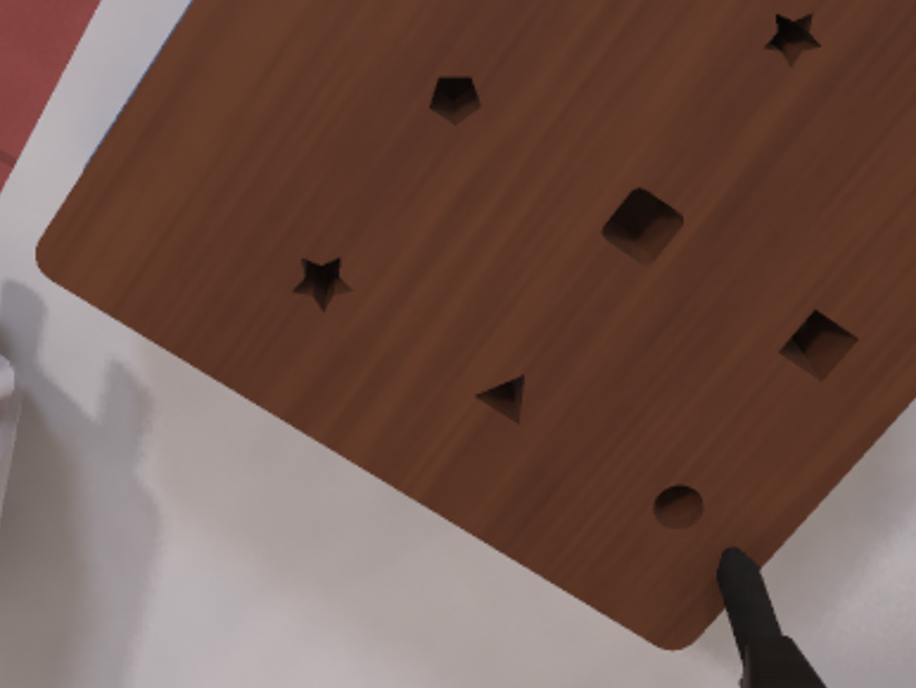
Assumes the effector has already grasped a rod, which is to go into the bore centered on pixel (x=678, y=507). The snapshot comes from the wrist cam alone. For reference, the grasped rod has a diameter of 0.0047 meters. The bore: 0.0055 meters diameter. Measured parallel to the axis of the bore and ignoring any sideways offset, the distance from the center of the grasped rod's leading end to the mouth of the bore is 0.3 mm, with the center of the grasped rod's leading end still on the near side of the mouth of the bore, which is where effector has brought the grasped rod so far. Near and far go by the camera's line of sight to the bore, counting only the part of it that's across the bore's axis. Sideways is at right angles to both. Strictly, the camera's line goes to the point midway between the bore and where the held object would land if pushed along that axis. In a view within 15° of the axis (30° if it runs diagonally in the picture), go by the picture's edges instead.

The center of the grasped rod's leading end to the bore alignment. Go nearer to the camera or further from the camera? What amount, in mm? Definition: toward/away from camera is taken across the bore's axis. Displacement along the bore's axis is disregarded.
Nearer, 8 mm

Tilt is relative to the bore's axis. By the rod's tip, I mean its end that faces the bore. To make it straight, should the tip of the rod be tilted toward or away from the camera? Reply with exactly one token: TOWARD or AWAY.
AWAY

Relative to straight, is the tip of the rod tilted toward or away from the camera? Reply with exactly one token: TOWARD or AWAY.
TOWARD

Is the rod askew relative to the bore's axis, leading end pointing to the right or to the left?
Right
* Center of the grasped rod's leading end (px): (731, 554)
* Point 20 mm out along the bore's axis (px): (721, 628)
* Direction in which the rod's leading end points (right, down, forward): [-0.01, -0.43, 0.90]
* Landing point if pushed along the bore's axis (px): (731, 552)
